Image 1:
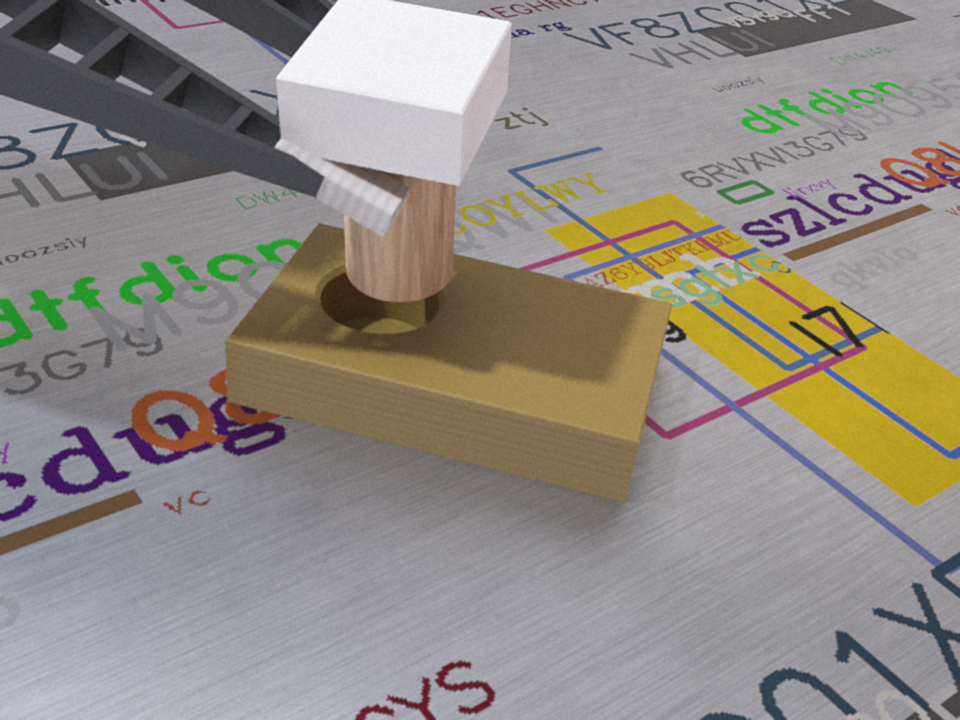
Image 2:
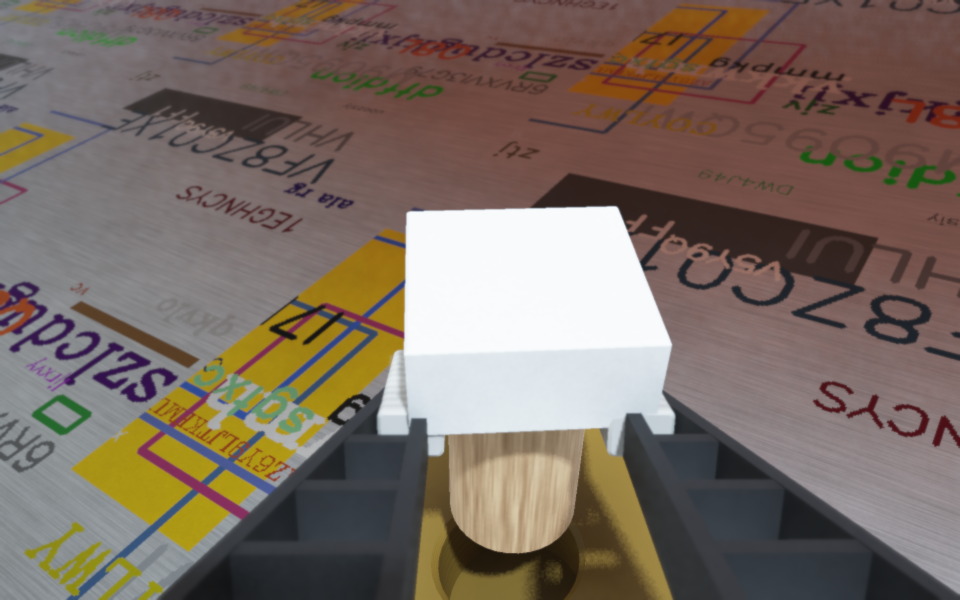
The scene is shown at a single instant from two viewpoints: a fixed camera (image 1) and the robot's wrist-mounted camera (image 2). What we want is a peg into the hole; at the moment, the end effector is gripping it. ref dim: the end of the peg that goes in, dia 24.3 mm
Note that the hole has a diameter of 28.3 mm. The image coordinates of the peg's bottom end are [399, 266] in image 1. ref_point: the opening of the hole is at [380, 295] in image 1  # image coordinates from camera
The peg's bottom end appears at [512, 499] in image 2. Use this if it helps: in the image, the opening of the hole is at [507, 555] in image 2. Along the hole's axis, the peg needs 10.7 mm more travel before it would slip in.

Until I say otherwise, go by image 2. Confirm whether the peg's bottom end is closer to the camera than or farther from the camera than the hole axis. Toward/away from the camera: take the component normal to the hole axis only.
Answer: Farther

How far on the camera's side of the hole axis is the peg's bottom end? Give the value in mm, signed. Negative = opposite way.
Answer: -5

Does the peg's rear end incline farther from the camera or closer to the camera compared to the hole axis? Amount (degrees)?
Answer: 1° closer

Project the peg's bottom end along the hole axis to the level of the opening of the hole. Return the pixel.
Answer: [517, 533]

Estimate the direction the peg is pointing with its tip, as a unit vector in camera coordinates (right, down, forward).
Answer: [-0.01, 0.79, 0.61]

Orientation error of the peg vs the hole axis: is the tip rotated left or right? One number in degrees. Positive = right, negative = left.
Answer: -8

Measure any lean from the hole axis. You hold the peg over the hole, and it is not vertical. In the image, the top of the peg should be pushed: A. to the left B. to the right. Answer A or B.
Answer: A

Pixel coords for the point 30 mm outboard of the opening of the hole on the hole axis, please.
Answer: [490, 453]

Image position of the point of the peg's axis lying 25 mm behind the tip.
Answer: [517, 408]

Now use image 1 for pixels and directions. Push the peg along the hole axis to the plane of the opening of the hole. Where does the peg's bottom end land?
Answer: [397, 305]

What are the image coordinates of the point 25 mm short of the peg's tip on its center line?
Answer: [399, 175]

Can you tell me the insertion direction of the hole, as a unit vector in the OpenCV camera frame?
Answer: [-0.10, 0.80, 0.60]

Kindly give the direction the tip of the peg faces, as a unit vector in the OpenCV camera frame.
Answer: [-0.05, 0.72, 0.69]

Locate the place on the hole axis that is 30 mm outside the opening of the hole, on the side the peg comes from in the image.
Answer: [386, 182]

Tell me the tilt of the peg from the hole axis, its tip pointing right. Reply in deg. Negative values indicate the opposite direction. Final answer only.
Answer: 3

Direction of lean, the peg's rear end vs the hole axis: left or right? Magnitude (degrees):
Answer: 3° left
